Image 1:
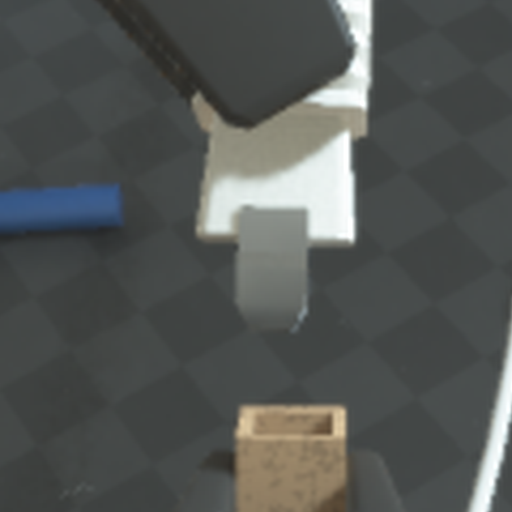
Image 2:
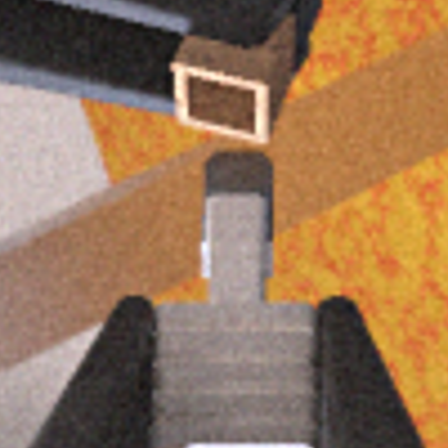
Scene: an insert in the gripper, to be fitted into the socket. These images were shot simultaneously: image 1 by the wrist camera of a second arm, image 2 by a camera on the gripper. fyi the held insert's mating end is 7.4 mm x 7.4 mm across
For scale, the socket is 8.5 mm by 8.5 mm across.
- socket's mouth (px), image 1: [292, 422]
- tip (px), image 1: [271, 329]
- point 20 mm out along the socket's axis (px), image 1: [291, 235]
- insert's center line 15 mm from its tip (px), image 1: [277, 192]
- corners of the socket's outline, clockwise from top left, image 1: [253, 411], [331, 411], [332, 434], [250, 434]
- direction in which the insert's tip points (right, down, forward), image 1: [-0.04, 0.99, -0.10]
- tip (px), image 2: [238, 161]
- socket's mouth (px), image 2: [220, 104]
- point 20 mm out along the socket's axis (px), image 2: [162, 240]
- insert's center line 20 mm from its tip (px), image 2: [237, 319]
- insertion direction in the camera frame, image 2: [0.31, -0.74, 0.59]
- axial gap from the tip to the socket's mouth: 8.9 mm
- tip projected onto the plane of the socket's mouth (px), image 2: [263, 102]
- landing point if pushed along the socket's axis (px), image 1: [271, 409]
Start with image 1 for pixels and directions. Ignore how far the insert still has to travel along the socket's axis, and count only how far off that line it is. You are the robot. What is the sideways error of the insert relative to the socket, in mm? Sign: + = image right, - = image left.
-2.1 mm
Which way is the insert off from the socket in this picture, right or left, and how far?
Left, 2.1 mm
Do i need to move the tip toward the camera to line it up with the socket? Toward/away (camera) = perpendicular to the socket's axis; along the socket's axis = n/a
yes
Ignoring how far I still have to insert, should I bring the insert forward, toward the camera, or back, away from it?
I should bring it forward.
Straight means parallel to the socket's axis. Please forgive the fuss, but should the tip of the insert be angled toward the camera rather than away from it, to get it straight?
No
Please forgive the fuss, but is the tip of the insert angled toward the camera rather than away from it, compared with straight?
Yes
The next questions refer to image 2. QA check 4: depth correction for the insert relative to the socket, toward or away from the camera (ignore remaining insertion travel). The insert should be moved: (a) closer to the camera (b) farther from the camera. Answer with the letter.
b
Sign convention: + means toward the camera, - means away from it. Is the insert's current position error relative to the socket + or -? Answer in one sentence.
The error is +.
